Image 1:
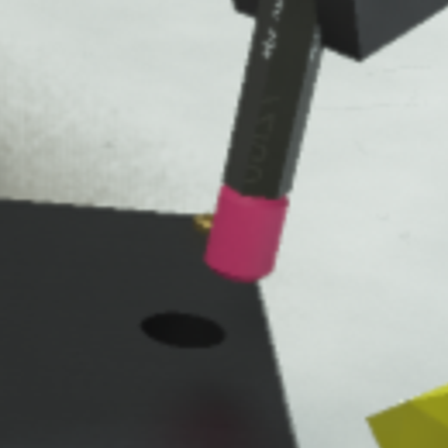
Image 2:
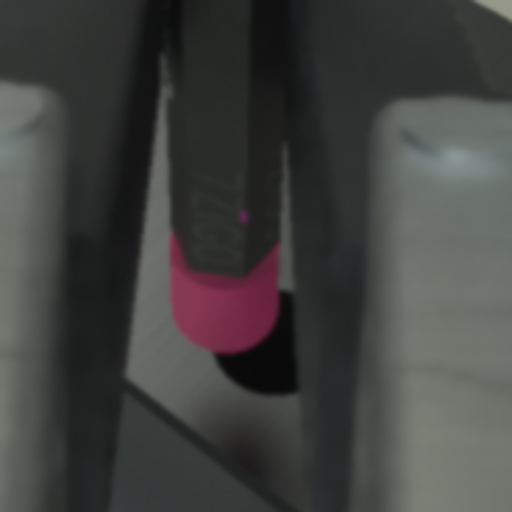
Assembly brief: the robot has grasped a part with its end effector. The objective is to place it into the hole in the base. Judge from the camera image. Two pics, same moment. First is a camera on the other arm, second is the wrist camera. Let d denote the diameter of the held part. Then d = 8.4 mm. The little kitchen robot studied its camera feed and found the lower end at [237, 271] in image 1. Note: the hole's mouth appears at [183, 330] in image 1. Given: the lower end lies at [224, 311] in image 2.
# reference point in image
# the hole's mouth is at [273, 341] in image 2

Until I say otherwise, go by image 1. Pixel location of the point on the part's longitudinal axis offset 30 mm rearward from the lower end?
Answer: [291, 25]
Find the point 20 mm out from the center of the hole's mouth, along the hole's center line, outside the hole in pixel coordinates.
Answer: [208, 175]
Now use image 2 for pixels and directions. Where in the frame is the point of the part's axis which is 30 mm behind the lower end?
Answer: [225, 66]
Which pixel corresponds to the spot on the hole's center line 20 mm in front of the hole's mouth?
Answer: [285, 193]
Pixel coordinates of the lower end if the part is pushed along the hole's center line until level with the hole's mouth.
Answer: [222, 373]
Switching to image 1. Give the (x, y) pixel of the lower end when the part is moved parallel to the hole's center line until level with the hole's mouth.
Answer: [226, 338]
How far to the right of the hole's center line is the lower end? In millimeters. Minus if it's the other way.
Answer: 5.3
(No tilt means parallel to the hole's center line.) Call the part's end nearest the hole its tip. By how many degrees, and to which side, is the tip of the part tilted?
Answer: 2.5° to the left
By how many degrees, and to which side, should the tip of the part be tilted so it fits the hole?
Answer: 2.5° to the right
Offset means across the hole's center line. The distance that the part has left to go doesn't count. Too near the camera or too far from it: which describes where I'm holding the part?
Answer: Too near the camera.
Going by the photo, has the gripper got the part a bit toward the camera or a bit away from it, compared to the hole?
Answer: A bit toward the camera, 0.6 mm.
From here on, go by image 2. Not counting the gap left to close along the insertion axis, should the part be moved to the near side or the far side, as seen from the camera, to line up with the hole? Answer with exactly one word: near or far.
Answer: far
